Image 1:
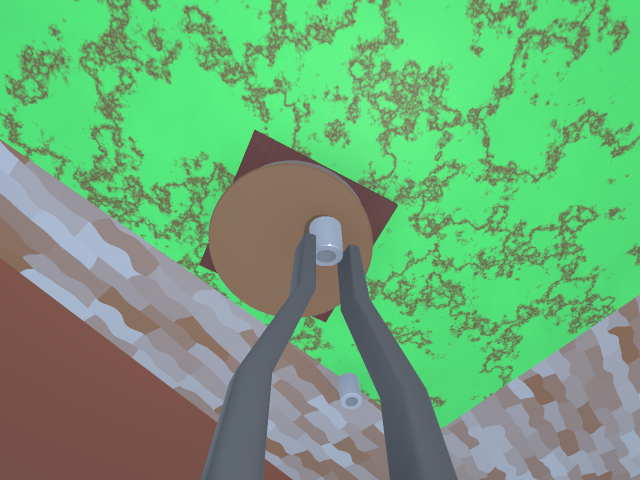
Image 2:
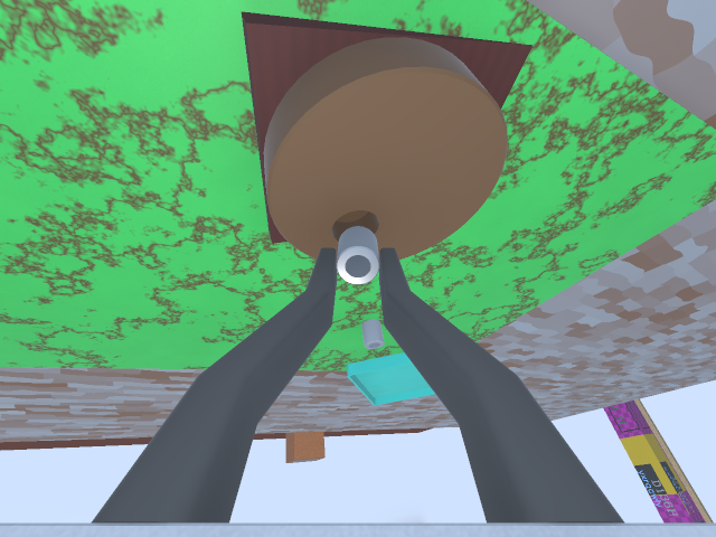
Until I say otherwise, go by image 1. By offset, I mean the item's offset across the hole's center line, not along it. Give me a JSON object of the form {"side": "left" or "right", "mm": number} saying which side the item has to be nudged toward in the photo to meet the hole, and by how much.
{"side": "left", "mm": 2}

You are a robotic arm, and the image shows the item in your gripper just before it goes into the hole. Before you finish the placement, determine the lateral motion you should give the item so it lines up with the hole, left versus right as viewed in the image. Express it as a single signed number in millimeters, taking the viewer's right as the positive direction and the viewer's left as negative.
-2 mm

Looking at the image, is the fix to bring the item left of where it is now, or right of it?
The fix is to bring it left.

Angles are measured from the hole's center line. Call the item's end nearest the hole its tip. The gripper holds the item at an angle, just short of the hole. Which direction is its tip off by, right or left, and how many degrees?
Left, 3 degrees

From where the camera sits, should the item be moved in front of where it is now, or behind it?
behind

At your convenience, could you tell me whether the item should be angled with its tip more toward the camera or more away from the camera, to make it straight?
Away

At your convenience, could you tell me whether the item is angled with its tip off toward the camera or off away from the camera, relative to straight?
Toward
